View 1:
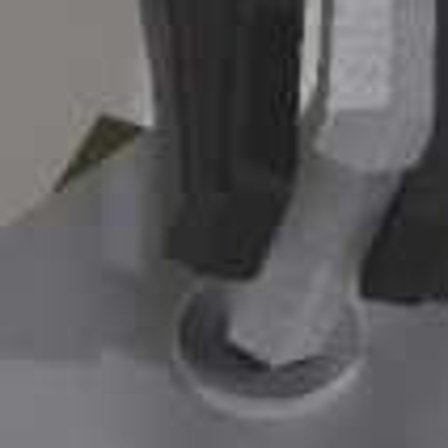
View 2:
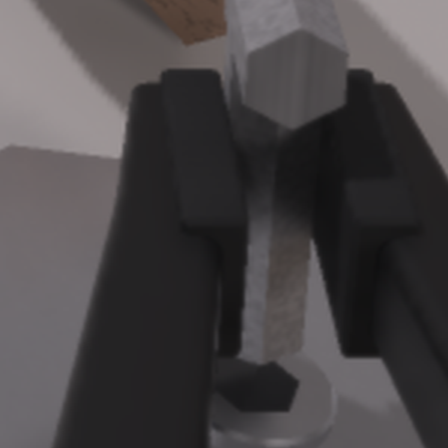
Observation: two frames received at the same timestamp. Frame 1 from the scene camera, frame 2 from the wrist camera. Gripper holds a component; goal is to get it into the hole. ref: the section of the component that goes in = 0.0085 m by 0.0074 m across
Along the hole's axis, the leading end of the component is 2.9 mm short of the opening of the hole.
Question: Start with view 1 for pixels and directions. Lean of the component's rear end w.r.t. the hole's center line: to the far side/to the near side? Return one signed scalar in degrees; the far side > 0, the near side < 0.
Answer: -4

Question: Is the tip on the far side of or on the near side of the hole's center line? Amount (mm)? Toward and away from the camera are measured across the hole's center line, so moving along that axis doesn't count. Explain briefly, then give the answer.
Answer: View 1: tip at (274, 327), hole at (270, 331)
View 2: tip at (255, 339), hole at (251, 380)
Let g be the gap along the axis, d the offset away from view 1's camera, and s the offset to the right in view 1
s ≈ 0.3 mm
In view 1 it looks 0.4 mm out along the axis: 0.63 g + 0.77 d = 0.4
In view 2 it looks 3.3 mm out along the axis: 0.79 g - 0.59 d - 0.18 s = 3.3
Solving: g = 2.9 mm, d = -1.8 mm
=> near side, 1.8 mm

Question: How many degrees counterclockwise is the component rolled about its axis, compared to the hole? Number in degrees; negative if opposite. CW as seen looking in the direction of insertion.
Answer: 19

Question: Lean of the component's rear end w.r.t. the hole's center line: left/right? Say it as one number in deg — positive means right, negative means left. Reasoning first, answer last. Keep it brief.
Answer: Tip at (274, 327)
30 mm back along its center line: (370, 102)
If it were straight, that would be at (289, 70)
The difference has a component of 82.6 px right
At about 14.38 px/mm, that's 82.6 / 14.38 = 5.7 mm
Its rear end leans asin(5.7 / 30) = 11° that way, so its tip points left
=> 11
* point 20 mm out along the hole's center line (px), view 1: (279, 167)
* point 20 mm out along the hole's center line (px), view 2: (316, 193)
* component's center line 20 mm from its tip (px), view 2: (269, 135)
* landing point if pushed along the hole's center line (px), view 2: (246, 365)
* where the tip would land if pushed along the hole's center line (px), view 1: (273, 349)
